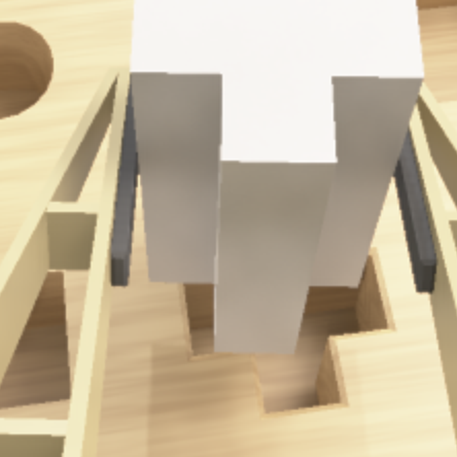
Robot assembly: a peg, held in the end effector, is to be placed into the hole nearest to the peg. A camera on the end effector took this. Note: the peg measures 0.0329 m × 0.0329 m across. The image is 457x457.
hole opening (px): (284, 302)
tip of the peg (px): (252, 246)
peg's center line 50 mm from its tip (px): (267, 103)
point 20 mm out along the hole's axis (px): (292, 260)
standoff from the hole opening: 16 mm
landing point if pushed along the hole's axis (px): (249, 280)
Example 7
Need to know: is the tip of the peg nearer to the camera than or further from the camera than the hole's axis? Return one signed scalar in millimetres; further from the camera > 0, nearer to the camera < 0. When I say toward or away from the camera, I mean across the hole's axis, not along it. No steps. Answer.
3
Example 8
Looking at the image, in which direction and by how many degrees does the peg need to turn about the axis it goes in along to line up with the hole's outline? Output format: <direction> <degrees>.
counterclockwise 9
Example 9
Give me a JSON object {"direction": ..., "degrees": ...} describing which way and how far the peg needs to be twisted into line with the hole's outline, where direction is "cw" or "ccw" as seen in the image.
{"direction": "ccw", "degrees": 9}
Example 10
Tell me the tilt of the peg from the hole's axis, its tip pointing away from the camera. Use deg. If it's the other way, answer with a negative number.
0
